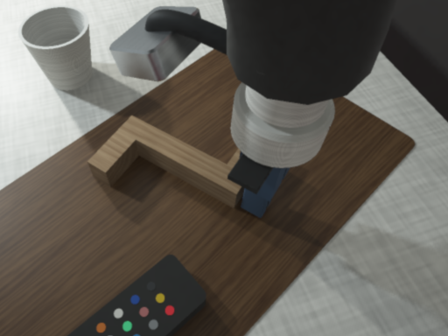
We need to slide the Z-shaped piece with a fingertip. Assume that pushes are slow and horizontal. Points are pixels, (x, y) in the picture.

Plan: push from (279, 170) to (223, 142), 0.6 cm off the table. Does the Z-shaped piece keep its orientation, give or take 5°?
No
